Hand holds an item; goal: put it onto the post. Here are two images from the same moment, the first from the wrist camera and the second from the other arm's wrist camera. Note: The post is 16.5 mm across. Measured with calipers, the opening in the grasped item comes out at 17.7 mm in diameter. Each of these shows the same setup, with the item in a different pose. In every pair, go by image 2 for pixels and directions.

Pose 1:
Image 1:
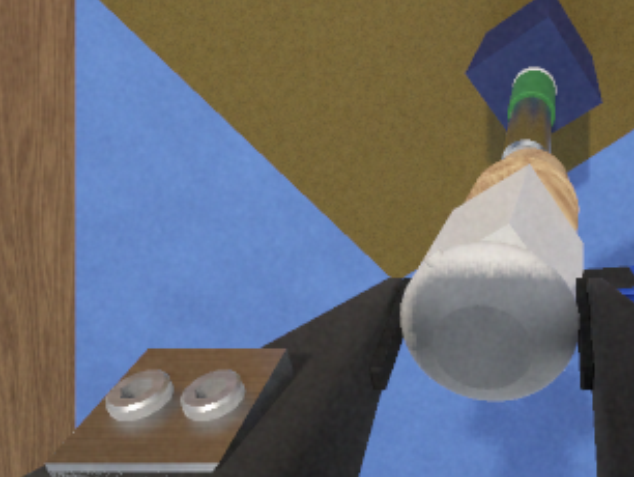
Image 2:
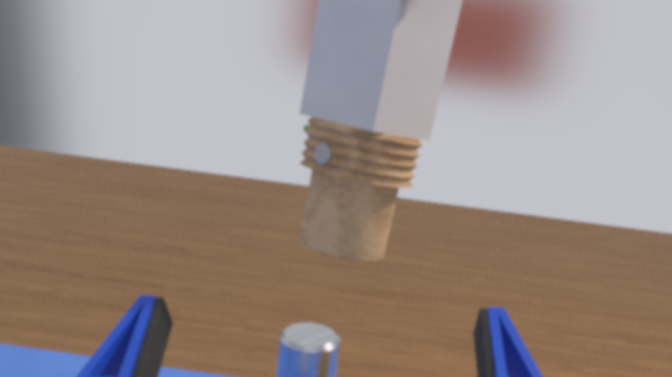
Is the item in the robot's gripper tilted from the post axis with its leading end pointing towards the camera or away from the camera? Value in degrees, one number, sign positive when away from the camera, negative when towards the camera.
-5
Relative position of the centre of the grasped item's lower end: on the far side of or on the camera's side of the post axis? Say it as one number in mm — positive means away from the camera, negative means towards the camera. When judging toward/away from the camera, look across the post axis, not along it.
-1.2
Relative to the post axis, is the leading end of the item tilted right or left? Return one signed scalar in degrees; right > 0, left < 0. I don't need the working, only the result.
-5
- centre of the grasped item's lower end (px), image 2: [341, 248]
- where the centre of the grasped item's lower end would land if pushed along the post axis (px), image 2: [331, 338]

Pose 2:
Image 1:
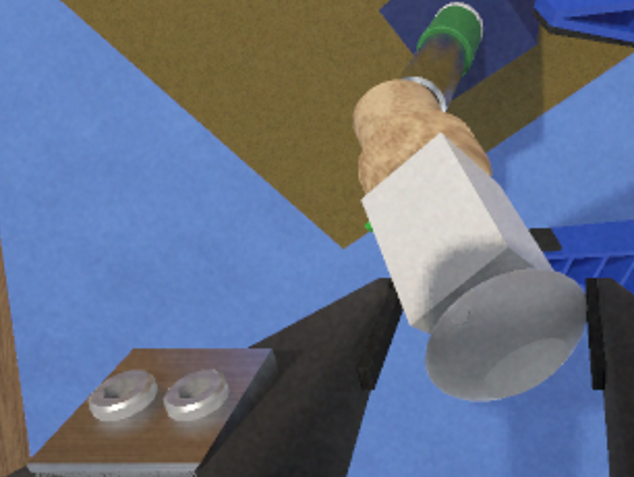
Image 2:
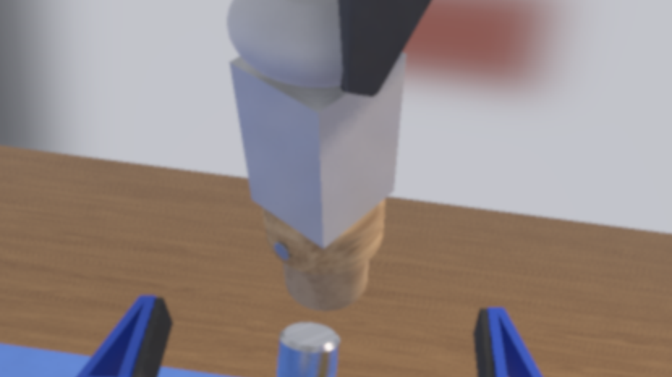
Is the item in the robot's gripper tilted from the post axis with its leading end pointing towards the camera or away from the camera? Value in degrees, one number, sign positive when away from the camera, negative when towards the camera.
30
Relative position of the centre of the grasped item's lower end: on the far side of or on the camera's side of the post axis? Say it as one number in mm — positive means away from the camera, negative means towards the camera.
2.2
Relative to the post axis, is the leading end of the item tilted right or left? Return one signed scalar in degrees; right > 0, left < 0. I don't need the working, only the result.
5
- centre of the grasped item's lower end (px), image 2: [326, 278]
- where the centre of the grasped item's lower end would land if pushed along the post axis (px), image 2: [321, 331]

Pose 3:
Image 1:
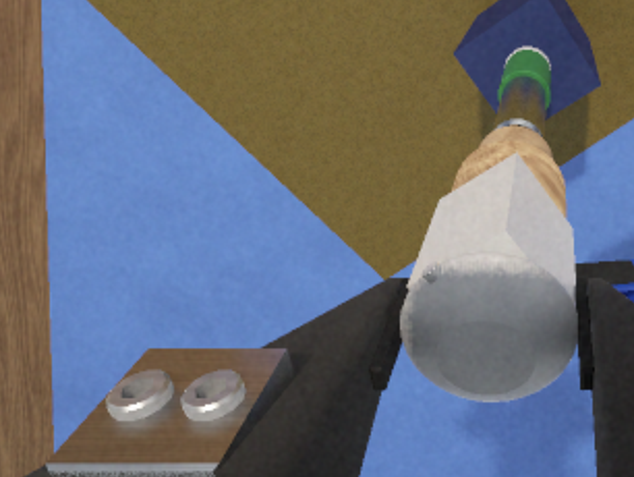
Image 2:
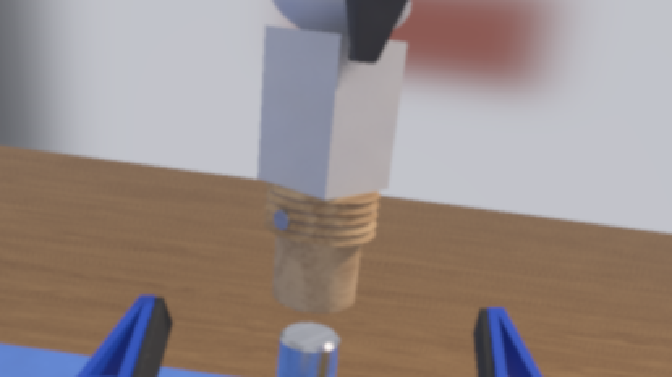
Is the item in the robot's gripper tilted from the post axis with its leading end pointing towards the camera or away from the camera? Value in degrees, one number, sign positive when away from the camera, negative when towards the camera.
0
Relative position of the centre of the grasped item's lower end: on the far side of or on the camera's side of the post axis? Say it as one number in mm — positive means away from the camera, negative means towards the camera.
0.0
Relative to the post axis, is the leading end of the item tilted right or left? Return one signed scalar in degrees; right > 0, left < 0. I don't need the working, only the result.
0
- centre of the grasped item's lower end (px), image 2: [313, 296]
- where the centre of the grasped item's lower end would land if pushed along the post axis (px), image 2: [310, 333]

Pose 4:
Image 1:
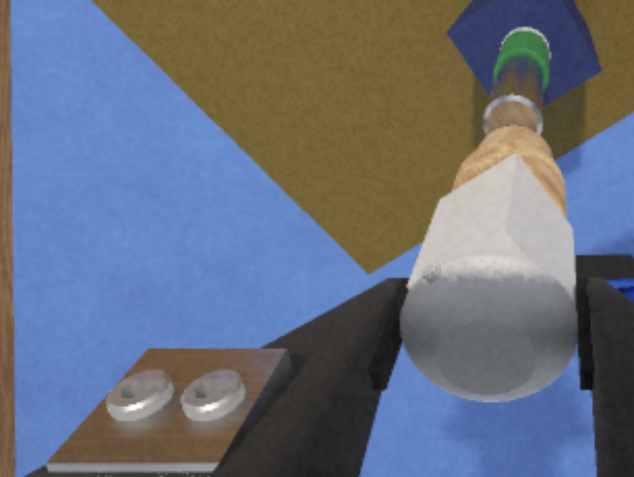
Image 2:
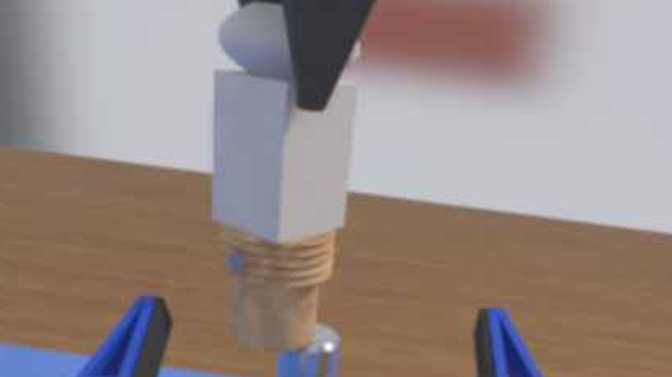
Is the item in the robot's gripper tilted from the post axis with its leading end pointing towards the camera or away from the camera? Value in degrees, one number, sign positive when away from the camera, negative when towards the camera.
0
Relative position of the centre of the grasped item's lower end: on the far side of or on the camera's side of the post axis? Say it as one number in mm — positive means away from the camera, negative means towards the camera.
-3.2
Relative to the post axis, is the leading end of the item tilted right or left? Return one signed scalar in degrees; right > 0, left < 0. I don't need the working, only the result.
0
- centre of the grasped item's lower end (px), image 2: [273, 332]
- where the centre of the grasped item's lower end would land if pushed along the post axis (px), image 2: [272, 336]

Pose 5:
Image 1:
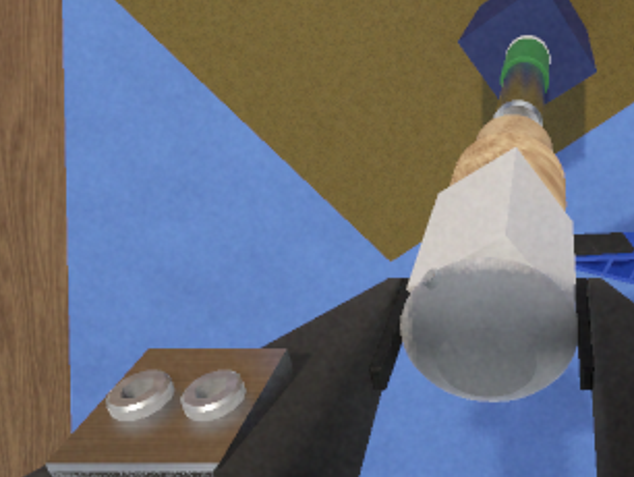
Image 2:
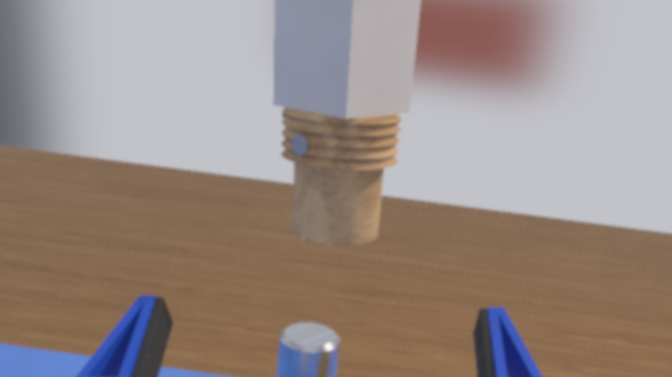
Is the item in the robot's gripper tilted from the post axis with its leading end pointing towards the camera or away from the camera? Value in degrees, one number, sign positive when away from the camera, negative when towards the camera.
1
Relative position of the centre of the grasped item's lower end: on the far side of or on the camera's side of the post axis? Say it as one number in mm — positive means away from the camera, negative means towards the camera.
0.7
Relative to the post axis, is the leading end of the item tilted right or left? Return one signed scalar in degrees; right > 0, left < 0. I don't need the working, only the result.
2
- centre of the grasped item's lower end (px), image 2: [335, 232]
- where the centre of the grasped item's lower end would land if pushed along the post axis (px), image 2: [324, 334]

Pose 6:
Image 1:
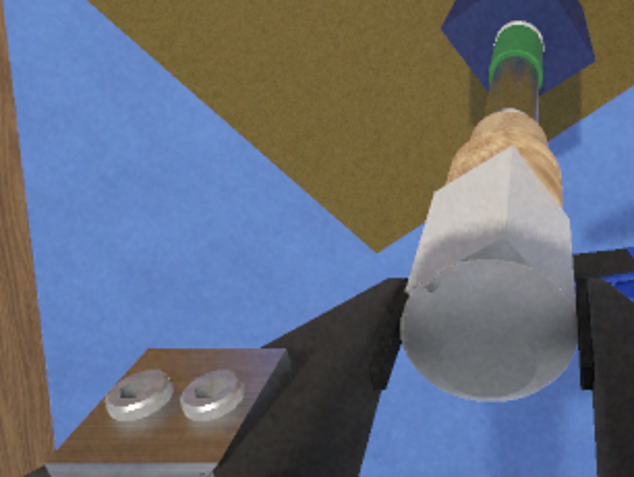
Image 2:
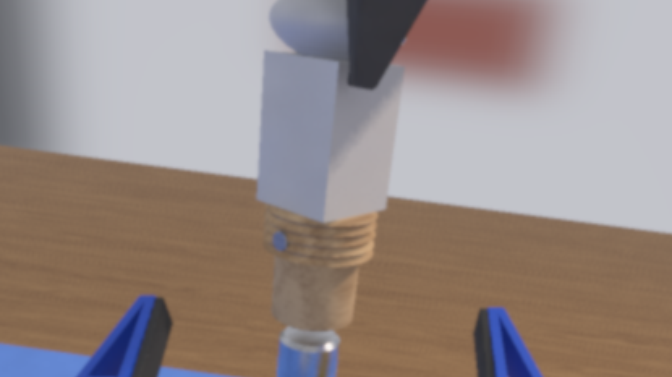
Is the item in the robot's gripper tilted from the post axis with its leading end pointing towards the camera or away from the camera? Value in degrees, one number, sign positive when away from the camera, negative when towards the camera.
0
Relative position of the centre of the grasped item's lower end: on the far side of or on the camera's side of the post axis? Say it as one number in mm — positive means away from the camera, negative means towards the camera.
-0.2
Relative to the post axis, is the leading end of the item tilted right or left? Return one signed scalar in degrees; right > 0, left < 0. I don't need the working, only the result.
0
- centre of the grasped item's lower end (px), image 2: [312, 314]
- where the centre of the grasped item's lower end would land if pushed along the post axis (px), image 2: [310, 334]
